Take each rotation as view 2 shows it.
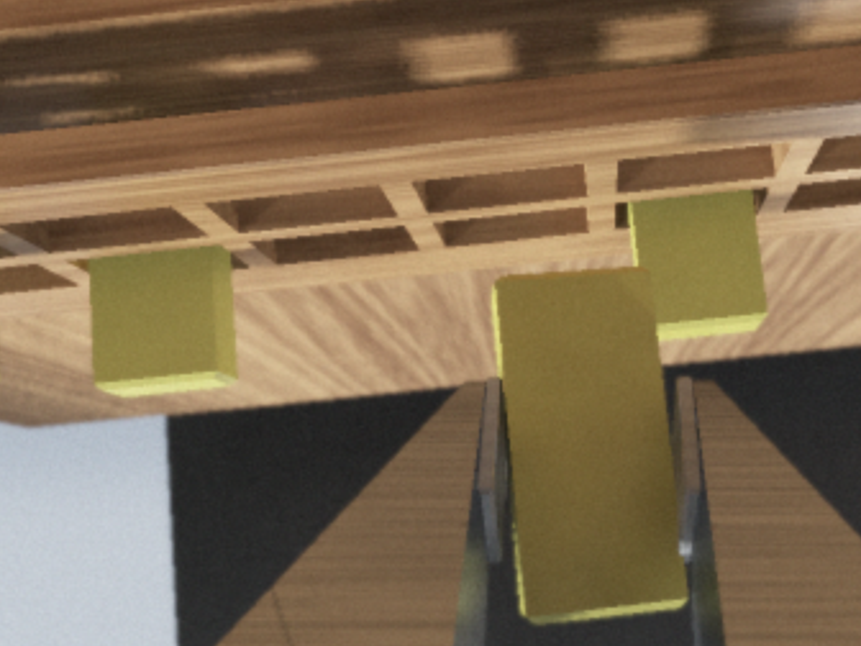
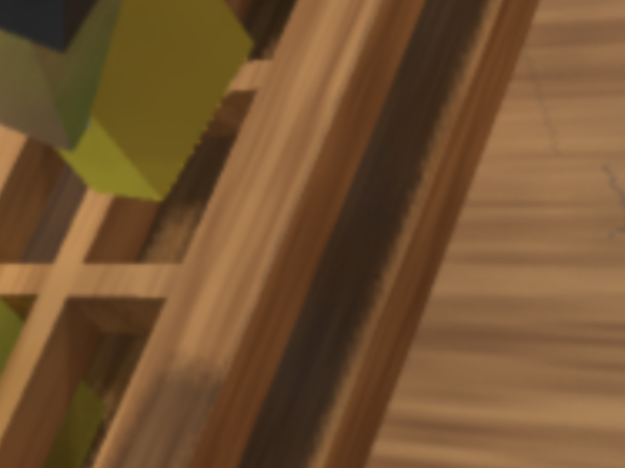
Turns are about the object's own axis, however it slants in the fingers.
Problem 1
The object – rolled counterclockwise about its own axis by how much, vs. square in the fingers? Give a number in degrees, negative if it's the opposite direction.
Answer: -7

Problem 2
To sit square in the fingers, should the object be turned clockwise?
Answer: No
